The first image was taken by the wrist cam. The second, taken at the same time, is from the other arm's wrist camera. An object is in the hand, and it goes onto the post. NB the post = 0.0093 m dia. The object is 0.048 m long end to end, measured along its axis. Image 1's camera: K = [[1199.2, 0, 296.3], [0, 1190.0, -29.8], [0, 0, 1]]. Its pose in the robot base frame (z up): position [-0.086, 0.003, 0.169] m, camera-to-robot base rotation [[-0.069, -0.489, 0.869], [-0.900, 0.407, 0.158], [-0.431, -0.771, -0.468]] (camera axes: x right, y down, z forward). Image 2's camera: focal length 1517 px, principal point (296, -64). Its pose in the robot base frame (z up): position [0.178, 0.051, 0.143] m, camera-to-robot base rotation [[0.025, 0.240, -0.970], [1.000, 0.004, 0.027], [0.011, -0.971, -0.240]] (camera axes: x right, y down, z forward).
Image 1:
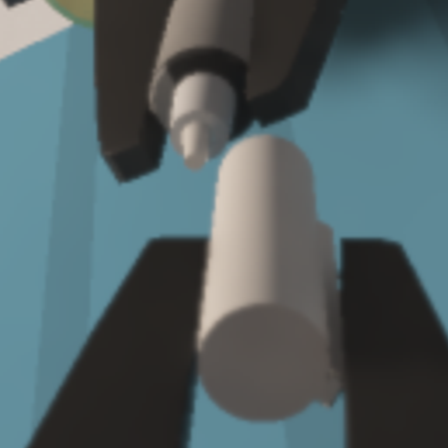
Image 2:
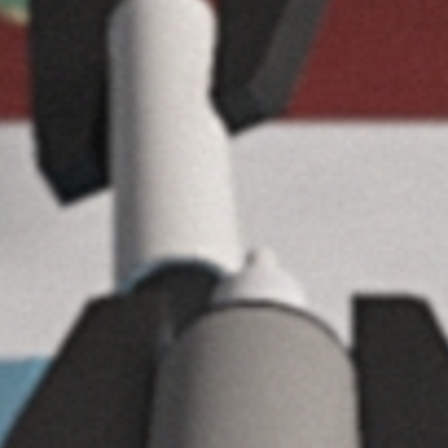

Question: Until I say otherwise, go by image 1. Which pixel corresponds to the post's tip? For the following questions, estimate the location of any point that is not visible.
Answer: (194, 161)

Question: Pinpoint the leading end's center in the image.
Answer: (266, 179)

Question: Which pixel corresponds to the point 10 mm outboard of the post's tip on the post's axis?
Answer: (187, 202)

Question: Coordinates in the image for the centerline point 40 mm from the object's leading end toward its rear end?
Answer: (264, 324)

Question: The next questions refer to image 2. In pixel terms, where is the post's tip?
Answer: (260, 260)

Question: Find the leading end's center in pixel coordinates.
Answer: (178, 303)

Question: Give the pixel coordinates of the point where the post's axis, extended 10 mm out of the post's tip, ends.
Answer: (262, 204)

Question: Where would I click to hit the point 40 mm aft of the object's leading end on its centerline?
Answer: (164, 66)

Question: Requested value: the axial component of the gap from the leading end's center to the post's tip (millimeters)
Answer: 1 mm

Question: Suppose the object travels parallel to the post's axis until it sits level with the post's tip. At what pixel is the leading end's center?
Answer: (177, 311)

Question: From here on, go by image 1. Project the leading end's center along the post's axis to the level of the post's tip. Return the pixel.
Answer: (266, 173)

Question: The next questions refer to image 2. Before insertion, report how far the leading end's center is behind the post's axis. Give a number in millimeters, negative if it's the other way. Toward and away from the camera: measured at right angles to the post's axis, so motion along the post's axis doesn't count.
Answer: 7

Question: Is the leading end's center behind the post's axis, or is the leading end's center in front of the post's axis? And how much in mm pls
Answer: Behind, 7 mm

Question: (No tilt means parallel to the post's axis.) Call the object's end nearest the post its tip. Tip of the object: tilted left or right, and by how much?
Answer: Right by 7°

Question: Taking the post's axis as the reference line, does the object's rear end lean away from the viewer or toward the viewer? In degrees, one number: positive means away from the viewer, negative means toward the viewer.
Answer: -8

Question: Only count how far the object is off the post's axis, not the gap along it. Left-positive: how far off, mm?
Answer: 8 mm

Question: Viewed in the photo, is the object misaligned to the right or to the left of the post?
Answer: Left
